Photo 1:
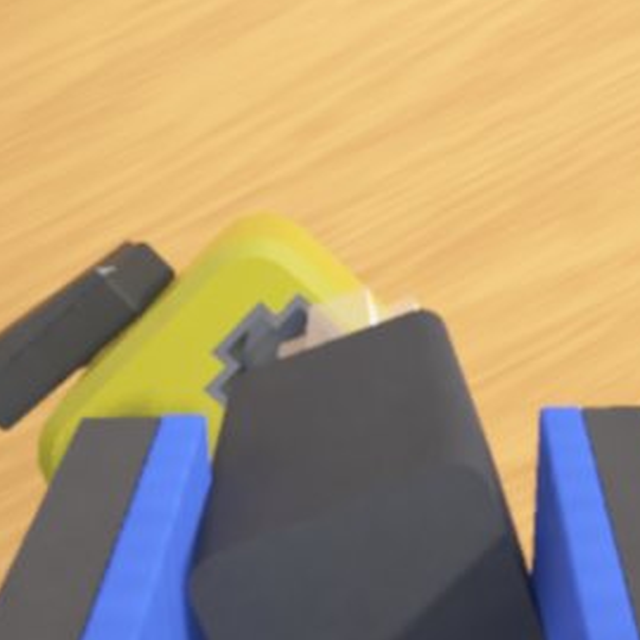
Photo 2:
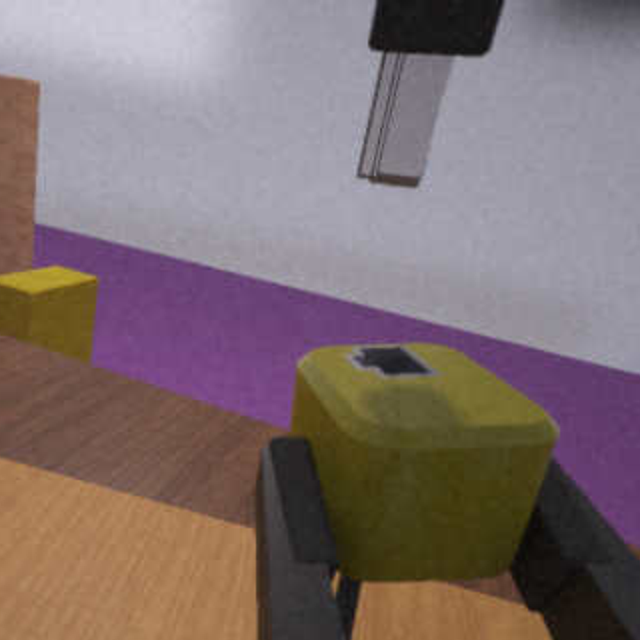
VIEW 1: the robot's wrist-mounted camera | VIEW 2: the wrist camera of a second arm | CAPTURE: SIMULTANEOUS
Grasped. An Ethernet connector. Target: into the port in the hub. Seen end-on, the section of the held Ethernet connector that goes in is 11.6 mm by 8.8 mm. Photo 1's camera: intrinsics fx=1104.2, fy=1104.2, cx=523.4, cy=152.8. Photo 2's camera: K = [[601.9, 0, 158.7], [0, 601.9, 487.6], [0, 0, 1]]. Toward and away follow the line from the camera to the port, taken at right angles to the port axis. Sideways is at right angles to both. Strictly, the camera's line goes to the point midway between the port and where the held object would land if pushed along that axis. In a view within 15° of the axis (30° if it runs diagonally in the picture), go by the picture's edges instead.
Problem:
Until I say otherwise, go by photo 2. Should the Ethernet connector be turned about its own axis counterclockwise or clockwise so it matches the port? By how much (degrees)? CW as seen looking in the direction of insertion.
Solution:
Counterclockwise, 25.7 degrees
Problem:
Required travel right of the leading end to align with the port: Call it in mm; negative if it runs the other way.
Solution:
4.1
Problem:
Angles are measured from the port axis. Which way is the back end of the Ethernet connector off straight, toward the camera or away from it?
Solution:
Toward the camera, by 3.2°.
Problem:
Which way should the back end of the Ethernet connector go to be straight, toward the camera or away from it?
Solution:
Away from the camera, by 3.2°.
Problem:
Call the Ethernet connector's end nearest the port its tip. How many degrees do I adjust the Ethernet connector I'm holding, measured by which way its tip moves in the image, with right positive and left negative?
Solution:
4.9°
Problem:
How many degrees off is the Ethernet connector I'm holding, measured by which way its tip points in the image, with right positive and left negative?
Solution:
-4.9°
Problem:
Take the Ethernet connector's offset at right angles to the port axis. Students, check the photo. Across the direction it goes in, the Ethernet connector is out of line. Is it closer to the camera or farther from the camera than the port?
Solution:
Farther
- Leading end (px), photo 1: (360, 354)
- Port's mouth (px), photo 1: (282, 369)
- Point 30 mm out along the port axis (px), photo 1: (271, 470)
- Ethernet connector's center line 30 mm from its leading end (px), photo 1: (371, 536)
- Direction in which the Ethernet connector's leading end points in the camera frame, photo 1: [-0.17, -0.17, 0.97]
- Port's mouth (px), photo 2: (393, 360)
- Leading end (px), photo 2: (396, 180)
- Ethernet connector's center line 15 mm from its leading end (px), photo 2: (428, 53)
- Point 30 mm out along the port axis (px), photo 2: (437, 131)
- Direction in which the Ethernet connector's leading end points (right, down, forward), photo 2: [-0.05, 0.81, 0.59]
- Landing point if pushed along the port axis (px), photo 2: (369, 340)
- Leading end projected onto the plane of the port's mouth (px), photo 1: (351, 298)
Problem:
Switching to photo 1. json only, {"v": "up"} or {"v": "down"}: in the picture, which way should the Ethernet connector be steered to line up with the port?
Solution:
{"v": "down"}
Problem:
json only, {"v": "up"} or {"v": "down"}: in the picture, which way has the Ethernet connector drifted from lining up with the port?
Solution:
{"v": "up"}
